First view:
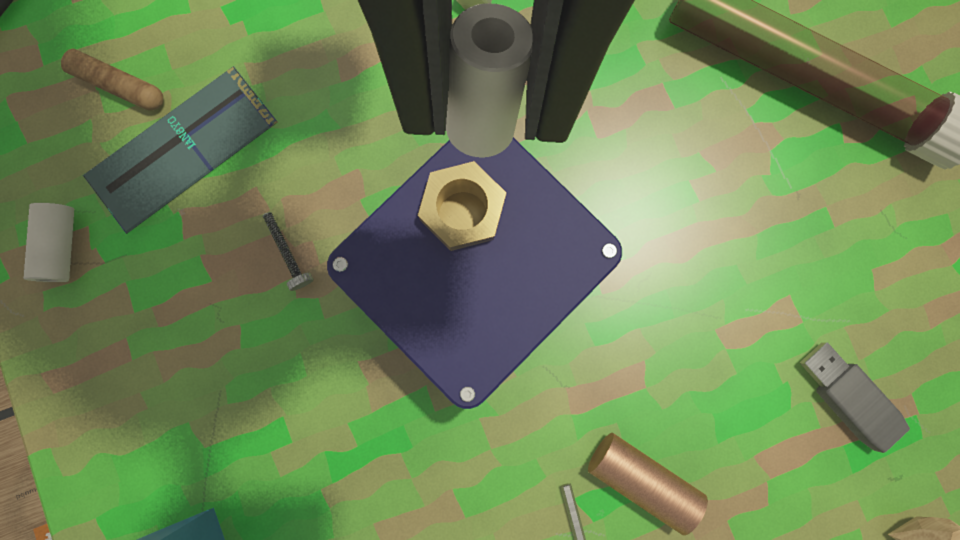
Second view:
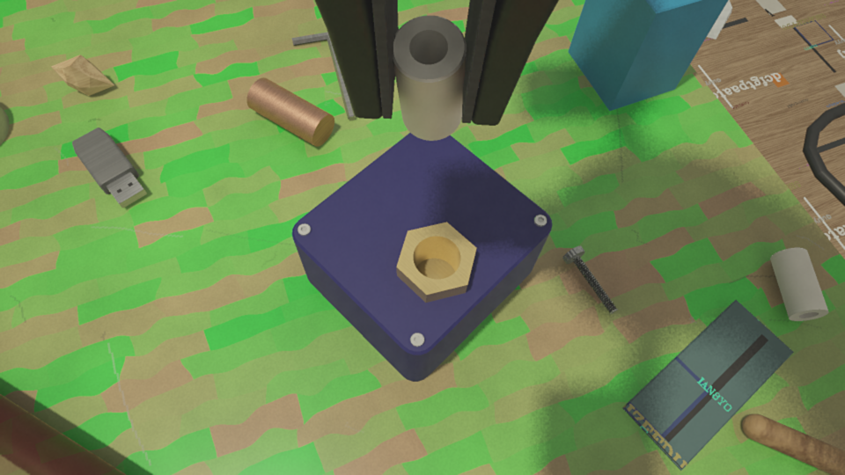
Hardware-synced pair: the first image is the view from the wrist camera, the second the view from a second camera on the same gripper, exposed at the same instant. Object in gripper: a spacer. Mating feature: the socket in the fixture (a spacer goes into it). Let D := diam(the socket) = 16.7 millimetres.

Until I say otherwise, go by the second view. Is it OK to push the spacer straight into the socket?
Not yet. Swing the spacer's upper end 3° right and 14° farther from the camera, pivoting on its bottom. Move the spacer 5.1 mm right. Then guide it straight in.
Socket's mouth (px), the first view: (462, 204)
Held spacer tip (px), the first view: (480, 127)
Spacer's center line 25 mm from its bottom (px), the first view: (491, 46)
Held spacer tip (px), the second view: (432, 112)
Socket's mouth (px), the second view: (437, 257)
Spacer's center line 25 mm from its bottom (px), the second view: (429, 55)
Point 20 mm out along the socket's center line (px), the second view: (440, 230)
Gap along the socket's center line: 77.1 mm
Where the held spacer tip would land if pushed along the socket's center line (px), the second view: (422, 254)
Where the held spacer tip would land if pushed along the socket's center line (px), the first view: (477, 207)
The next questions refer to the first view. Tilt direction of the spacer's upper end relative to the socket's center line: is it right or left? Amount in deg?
Right, 4°
